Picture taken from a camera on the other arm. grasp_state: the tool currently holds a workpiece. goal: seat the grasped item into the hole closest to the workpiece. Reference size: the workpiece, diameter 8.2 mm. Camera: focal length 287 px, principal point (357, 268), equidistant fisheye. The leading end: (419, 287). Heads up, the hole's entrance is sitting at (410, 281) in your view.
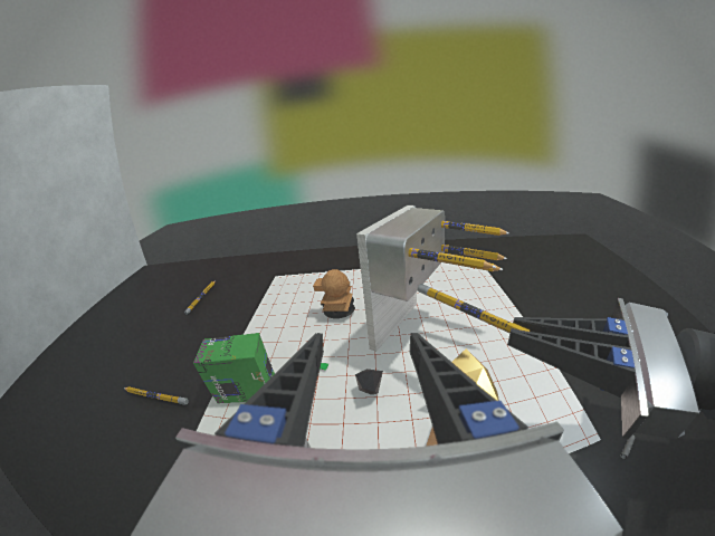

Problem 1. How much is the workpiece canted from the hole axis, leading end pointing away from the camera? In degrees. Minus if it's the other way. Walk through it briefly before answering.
If it were straight, the workpiece would be seen about 69° from end-on
It's seen about 56° from end-on
Its rear end leans 69 - 56 = 13° closer to the camera, so its leading end points farther from the camera
=> 13
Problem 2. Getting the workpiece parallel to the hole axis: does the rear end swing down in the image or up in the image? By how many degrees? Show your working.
Leading end at (419, 287)
50 mm back along its center line: (465, 307)
If it were straight, that would be at (472, 299)
The difference has a component of 9.6 px down in the image
At about 1.2 px/mm, that's 9.6 / 1.2 = 8.0 mm
Its rear end leans asin(8.0 / 50) = 9° that way, so its leading end points up in the image
=> 9° up
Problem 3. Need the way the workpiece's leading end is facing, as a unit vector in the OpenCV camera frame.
[-0.62, -0.29, 0.73]
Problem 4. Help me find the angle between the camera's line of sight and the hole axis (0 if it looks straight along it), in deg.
67
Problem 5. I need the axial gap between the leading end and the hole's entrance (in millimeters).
13.0
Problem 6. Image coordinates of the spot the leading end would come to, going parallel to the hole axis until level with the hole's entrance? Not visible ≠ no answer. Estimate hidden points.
(406, 284)
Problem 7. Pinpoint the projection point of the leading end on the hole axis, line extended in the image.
(423, 283)
